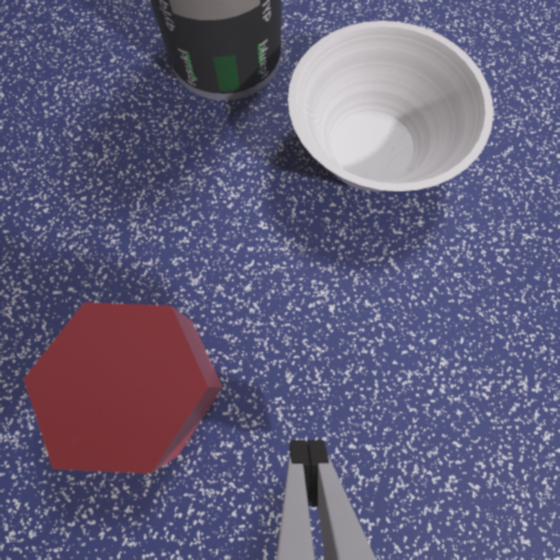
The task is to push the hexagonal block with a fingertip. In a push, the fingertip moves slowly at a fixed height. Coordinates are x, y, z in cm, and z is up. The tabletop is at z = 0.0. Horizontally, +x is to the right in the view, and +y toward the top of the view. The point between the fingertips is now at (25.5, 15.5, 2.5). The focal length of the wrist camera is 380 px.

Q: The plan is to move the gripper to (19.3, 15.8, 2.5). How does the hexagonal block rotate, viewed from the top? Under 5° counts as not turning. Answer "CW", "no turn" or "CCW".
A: CW

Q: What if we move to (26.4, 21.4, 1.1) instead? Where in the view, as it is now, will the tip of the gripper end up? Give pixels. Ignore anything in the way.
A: (322, 311)

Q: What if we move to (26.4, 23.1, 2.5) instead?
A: (324, 266)

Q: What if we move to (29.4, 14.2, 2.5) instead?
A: (412, 496)
